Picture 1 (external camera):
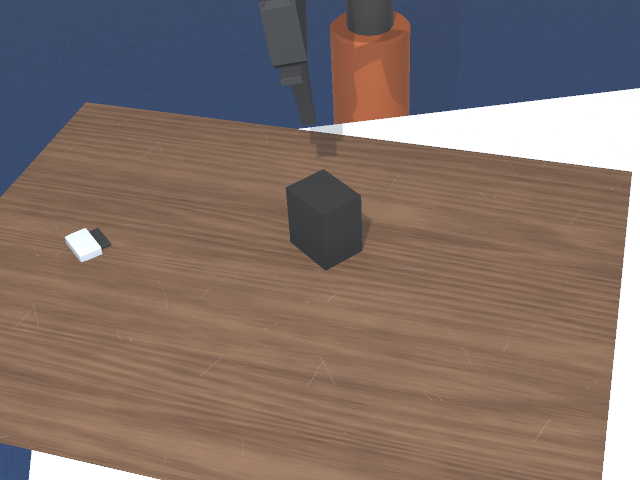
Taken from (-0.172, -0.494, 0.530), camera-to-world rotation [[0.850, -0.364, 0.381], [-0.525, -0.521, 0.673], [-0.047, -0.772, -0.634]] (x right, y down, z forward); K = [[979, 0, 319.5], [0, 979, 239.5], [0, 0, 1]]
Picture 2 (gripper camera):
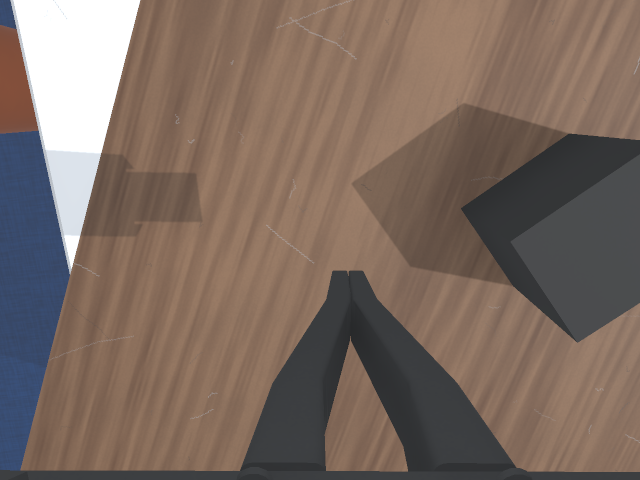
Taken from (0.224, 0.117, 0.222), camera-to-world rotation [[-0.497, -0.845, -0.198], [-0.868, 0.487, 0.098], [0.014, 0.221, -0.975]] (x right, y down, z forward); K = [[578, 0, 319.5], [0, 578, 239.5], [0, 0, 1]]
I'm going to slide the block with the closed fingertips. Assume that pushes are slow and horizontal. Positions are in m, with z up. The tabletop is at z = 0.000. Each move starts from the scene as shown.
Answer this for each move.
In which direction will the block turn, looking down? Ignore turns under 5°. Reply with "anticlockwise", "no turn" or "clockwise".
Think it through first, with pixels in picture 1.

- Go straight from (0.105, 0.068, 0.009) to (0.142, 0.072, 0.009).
Center of mass: (324, 219)
Path: (277, 250) to (313, 231)
Looking along the push, its line passes 0.014 m left of the center of mass.
Pushing on the left turns it clockwise.
Answer: clockwise

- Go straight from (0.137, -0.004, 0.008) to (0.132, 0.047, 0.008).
Center of mass: (324, 219)
Path: (358, 284) to (318, 252)
Looking along the push, its line passes 0.015 m left of the center of mass.
Pushing on the left turns it clockwise.
Answer: clockwise

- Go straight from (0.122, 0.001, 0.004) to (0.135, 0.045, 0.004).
Center of mass: (324, 219)
Path: (338, 291) to (323, 255)
Looking along the push, its line passes 0.006 m left of the center of mass.
Pushing on the left turns it clockwise.
Answer: clockwise
